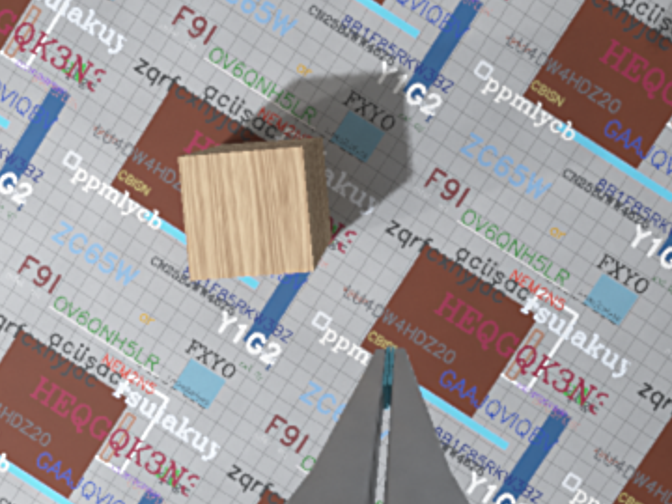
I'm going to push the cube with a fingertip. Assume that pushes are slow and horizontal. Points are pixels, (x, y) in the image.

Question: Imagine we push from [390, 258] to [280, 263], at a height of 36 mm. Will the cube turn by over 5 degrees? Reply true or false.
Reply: true
